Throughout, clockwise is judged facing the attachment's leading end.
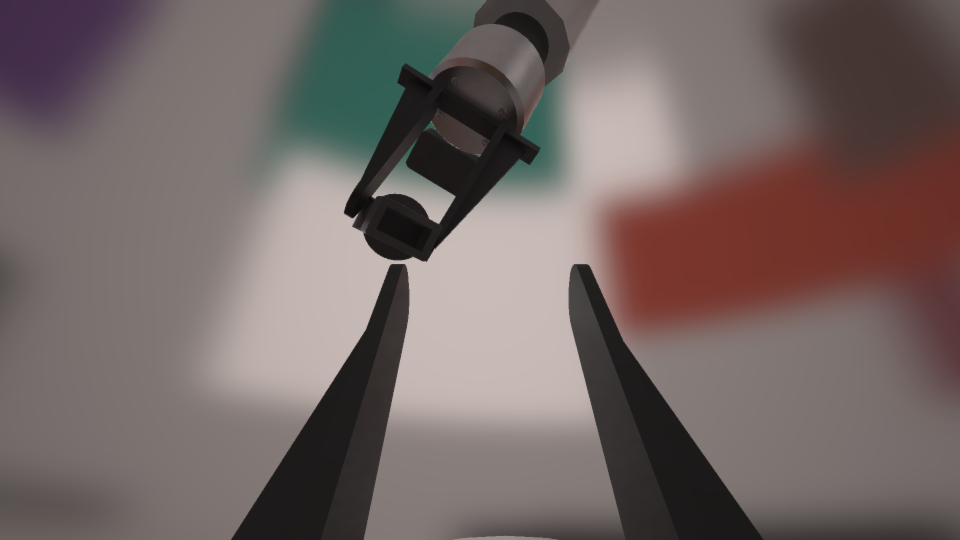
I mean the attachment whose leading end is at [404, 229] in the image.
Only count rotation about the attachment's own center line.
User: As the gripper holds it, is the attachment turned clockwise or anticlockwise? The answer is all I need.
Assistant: anticlockwise
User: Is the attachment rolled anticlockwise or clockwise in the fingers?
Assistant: anticlockwise
